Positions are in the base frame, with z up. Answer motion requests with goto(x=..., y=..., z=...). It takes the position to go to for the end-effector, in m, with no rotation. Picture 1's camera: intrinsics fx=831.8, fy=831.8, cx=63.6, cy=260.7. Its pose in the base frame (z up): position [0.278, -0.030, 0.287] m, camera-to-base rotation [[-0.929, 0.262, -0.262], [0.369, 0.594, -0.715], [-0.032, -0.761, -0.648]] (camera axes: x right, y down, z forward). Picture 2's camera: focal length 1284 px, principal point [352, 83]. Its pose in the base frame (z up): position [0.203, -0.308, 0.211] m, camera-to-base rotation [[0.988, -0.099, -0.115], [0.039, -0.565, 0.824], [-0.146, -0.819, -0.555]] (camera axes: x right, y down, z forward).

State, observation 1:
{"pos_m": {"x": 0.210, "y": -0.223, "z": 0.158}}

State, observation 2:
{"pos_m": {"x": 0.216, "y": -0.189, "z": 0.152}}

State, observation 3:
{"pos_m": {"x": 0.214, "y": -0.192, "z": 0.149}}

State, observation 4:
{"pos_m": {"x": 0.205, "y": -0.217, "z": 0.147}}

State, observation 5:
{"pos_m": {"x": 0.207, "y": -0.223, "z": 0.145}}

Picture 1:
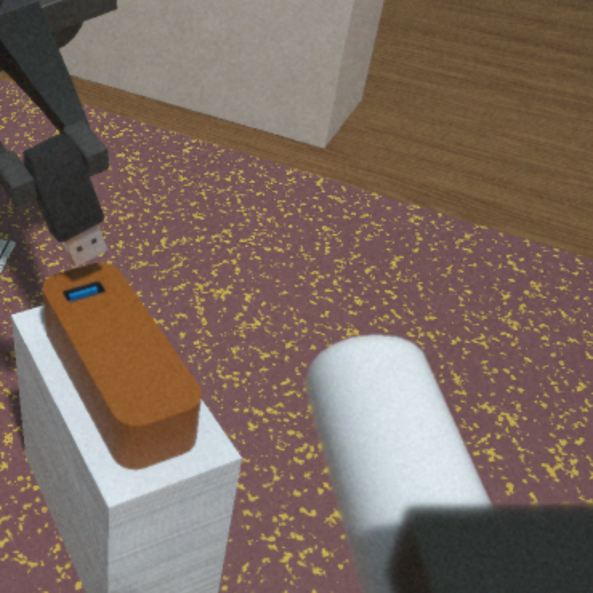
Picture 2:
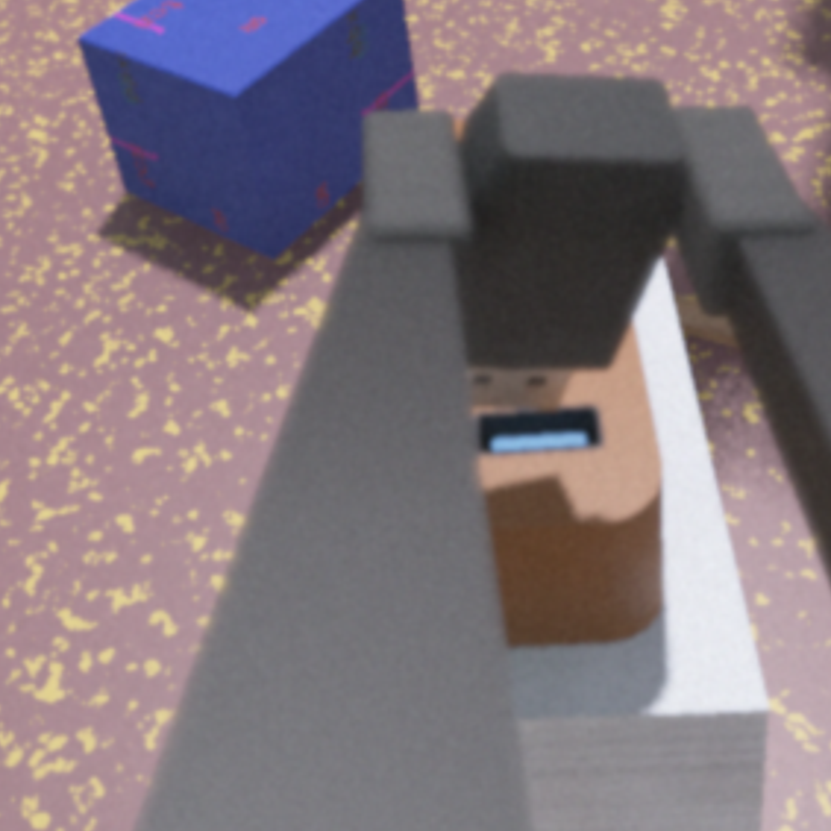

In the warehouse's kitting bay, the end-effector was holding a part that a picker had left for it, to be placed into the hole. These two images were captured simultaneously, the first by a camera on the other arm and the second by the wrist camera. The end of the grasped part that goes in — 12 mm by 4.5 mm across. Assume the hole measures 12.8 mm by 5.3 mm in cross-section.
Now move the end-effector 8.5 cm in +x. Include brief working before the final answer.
Now at {"x": 0.207, "y": -0.223, "z": 0.145}
Move by {"x": 0.085, "y": 0.000, "z": 0.000}
x: 0.207 + 0.085 = 0.292
y: -0.223 + 0.000 = -0.223
z: 0.145 + 0.000 = 0.145
Answer: goto(x=0.292, y=-0.223, z=0.145)

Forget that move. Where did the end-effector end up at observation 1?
{"x": 0.210, "y": -0.223, "z": 0.158}
